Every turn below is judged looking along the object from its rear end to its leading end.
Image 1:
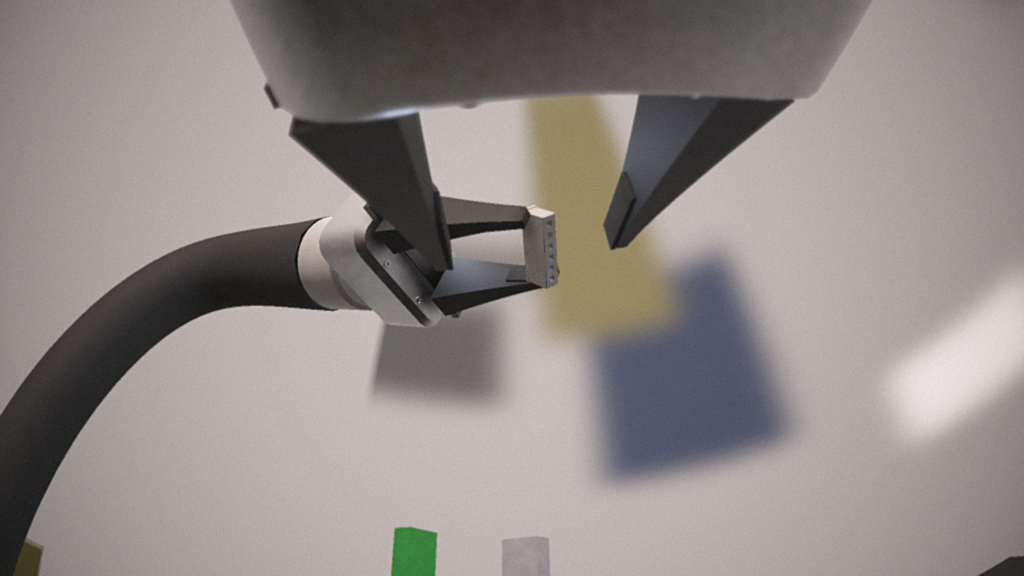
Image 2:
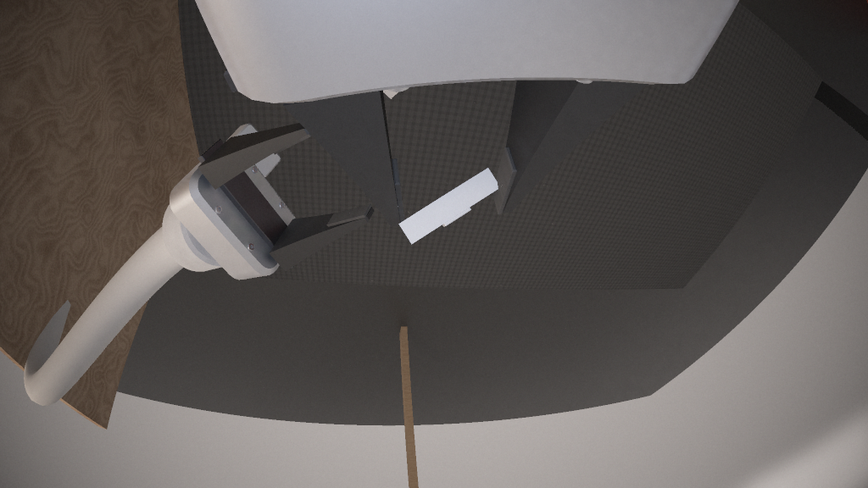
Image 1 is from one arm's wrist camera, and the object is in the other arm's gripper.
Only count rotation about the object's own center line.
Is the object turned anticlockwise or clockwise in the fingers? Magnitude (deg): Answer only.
Anticlockwise, 25.2 degrees

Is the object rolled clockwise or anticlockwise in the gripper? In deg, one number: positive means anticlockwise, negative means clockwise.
+25.2
